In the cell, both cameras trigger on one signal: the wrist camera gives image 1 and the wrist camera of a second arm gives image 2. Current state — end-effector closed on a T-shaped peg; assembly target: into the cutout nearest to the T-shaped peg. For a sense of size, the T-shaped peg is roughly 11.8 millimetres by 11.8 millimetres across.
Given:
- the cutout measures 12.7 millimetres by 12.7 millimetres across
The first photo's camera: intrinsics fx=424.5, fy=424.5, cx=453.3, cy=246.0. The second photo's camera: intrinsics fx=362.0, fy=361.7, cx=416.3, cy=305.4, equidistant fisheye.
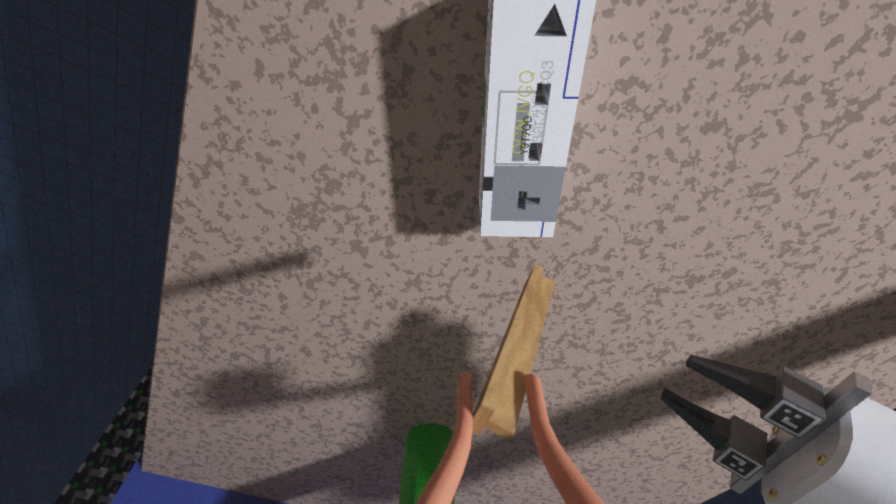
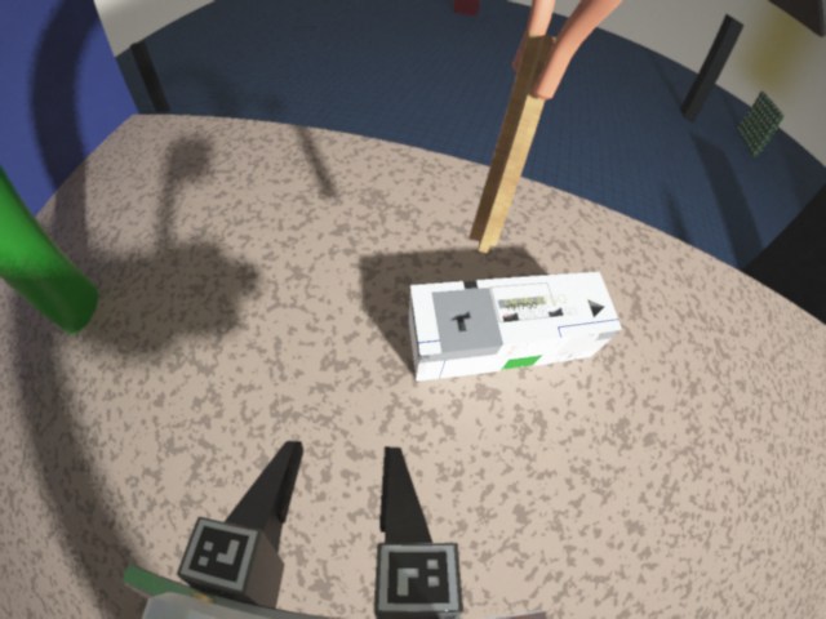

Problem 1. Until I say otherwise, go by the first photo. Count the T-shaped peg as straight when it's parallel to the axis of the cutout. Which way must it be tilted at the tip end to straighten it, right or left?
left

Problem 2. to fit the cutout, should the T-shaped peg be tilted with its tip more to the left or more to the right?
left

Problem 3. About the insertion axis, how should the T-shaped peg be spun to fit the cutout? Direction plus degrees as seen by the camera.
CCW 17.3°

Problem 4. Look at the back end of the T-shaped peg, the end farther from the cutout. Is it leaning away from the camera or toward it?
Toward it

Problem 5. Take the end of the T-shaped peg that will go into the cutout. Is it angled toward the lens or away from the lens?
Away from the lens

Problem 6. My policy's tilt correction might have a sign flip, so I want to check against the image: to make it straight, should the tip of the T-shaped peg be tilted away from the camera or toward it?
The tip should be tilted toward the camera.

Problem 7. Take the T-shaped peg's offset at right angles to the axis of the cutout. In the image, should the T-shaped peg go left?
No

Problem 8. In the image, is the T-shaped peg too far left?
Yes
